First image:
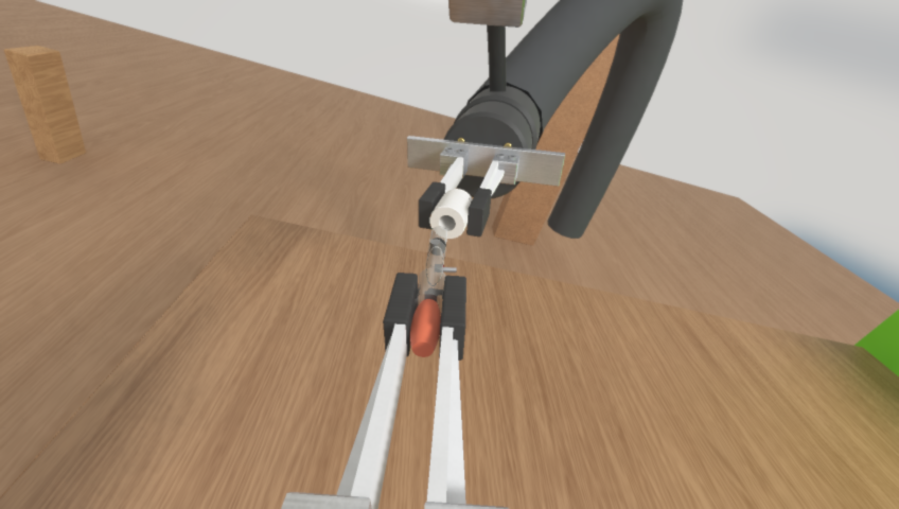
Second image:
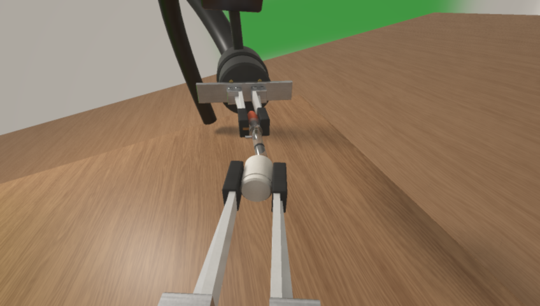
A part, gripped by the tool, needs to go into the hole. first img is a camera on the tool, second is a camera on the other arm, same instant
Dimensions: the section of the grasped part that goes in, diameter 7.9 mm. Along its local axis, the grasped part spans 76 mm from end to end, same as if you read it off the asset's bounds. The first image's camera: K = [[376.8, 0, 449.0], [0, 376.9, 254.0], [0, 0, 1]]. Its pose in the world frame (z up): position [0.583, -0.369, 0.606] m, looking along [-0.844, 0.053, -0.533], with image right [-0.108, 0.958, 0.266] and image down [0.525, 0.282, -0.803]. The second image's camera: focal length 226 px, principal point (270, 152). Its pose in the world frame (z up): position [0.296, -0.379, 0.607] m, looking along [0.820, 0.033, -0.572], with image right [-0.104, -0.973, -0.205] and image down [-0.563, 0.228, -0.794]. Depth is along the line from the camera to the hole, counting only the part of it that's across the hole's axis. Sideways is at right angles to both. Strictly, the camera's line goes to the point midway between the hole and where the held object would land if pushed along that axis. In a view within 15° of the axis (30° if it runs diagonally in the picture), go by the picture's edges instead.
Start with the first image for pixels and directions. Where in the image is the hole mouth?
(447, 223)
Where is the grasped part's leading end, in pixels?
(439, 232)
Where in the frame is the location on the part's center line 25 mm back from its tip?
(435, 261)
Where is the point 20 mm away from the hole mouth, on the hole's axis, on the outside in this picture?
(436, 242)
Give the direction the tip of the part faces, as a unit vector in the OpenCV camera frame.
[0.05, -0.54, 0.84]
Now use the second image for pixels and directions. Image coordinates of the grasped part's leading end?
(262, 158)
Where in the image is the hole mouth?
(259, 166)
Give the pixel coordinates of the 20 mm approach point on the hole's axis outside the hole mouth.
(261, 149)
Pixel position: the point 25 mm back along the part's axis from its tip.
(257, 140)
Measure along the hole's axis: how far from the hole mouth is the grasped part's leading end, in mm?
9.8 mm
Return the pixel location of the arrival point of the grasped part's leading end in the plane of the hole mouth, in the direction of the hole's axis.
(261, 166)
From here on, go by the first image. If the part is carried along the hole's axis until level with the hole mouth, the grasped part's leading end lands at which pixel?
(444, 223)
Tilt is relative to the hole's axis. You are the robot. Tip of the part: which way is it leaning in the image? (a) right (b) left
b
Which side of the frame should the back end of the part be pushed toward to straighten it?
Left
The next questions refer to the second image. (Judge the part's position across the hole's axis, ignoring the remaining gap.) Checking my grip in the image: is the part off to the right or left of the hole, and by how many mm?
Right, 1.4 mm
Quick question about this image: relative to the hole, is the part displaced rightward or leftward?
It's displaced rightward.
